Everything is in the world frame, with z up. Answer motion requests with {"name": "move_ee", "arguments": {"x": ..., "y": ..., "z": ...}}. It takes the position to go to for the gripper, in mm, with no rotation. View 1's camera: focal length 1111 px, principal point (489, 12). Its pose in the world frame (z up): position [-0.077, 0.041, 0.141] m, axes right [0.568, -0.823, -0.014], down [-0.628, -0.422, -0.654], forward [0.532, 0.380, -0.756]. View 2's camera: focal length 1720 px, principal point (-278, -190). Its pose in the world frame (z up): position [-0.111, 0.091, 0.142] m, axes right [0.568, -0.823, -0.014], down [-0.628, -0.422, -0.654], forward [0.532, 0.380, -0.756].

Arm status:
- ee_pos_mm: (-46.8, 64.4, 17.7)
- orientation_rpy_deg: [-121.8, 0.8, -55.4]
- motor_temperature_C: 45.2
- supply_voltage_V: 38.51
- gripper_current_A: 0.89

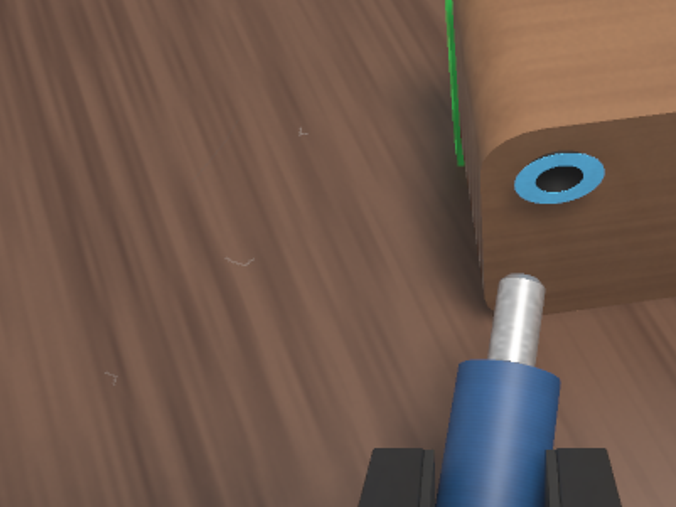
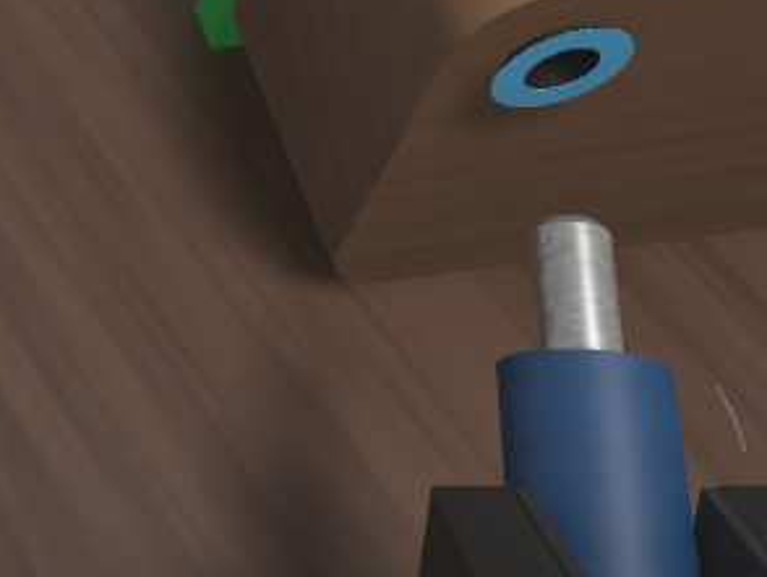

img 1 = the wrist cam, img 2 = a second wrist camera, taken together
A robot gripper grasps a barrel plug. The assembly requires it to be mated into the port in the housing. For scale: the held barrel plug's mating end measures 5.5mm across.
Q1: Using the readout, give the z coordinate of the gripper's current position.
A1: 17.7 mm

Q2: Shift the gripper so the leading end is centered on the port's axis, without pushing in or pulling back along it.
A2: {"name": "move_ee", "arguments": {"x": -42.0, "y": 59.2, "z": 15.6}}
